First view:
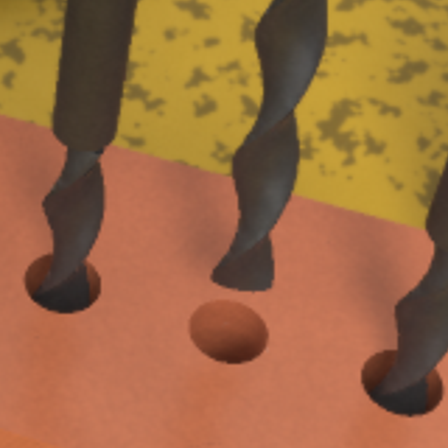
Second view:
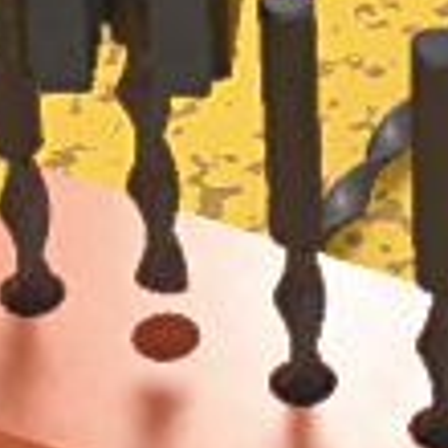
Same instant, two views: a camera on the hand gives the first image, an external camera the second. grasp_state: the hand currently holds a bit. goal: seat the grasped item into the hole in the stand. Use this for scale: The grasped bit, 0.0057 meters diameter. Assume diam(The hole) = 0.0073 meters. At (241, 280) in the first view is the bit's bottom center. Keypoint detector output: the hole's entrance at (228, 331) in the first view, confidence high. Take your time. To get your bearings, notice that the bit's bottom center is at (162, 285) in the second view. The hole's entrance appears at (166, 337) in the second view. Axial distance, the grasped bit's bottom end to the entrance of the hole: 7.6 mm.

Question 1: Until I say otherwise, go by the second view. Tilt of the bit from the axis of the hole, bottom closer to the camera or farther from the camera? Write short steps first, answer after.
If it were straight, the bit would be seen about 46° from end-on
It's seen about 40° from end-on
Its top leans 46 - 40 = 6° closer to the camera, so its bottom points farther from the camera
Final answer: Farther

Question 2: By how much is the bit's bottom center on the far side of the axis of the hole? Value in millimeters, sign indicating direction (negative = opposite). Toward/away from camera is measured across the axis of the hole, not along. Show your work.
The second view: bottom at (162, 285), hole at (166, 337)
The first view: bottom at (241, 280), hole at (228, 331)
Let g be the gap along the axis, d the offset away from the second view's camera, and s the offset to the right in the second view
s ≈ 0.0 mm
In the second view it looks 5.4 mm out along the axis: 0.71 g + 0.71 d = 5.4
In the first view it looks 4.7 mm out along the axis: 0.62 g - 0.69 d - 0.38 s = 4.7
Solving: g = 7.6 mm, d = 0.0 mm
Final answer: 0.0

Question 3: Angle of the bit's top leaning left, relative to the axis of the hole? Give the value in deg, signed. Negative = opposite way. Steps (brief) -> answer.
Bottom at (162, 285)
30 mm back along its center line: (142, 90)
If it were straight, that would be at (146, 68)
The difference has a component of 4.9 px left
At about 10.18 px/mm, that's 4.9 / 10.18 = 0.5 mm
Its top leans asin(0.5 / 30) = 1° that way, so its bottom points right
Final answer: 1

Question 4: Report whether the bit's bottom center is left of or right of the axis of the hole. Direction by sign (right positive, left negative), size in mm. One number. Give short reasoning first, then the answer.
Bottom at (162, 285), hole at (166, 337)
Gap along the axis ≈ 7.6 mm
Pushed straight in, it lands at (166, 336)
Its miss has a component of 0.0 px right
Scale that way ≈ 9.59 px/mm
Offset = 0.0 / 9.59 = 0.0 mm
Final answer: 0.0
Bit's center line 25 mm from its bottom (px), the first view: (284, 65)
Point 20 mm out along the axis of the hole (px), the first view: (264, 189)
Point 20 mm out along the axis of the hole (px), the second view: (155, 198)
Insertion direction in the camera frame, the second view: [0.02, 0.72, 0.69]
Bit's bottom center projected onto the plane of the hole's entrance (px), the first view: (228, 331)
